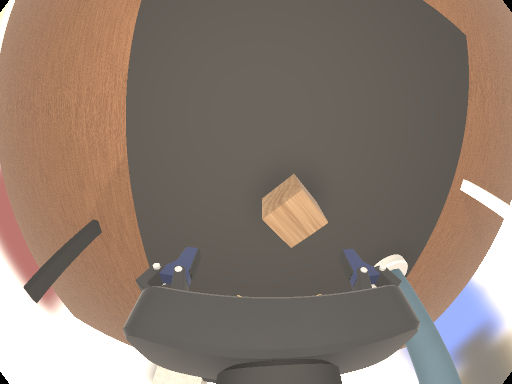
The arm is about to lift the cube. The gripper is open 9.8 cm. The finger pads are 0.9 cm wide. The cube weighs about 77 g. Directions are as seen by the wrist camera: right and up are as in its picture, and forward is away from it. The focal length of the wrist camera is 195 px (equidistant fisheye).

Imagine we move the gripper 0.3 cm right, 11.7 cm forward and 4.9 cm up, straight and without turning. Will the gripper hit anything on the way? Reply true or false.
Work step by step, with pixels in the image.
Path of the gripper's tip: [271, 256] to [266, 187]
Height above the table: 12.2 cm to -0.4 cm
After 7.3 cm, a finger hits the cube at [315, 211].
Answer: true

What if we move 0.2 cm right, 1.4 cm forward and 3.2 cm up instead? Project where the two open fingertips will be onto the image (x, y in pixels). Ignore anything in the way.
[205, 205] and [336, 208]

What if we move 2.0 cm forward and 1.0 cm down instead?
[207, 257] and [329, 258]
